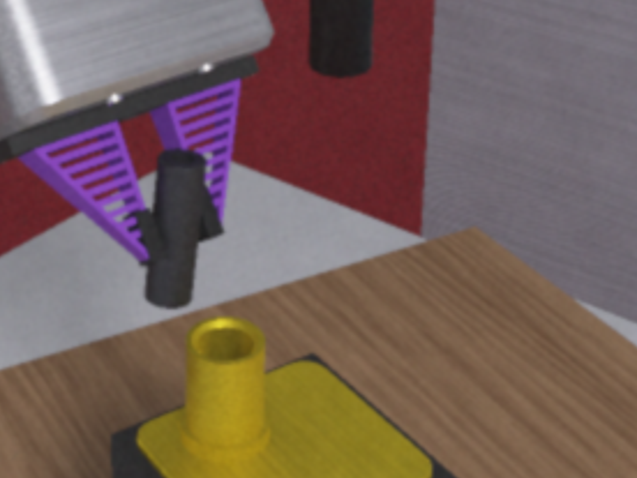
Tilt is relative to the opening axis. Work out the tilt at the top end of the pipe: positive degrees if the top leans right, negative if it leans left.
+6°
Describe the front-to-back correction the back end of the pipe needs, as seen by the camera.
Leaning toward the camera
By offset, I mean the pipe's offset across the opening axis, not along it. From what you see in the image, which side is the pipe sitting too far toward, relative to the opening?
The left
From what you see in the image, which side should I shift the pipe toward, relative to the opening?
The right
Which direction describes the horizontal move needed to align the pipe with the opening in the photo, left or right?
Right
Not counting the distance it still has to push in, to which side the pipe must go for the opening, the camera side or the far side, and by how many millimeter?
To the camera side, 20.8 mm.
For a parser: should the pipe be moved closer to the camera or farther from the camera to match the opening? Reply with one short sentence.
It should be moved closer to the camera.
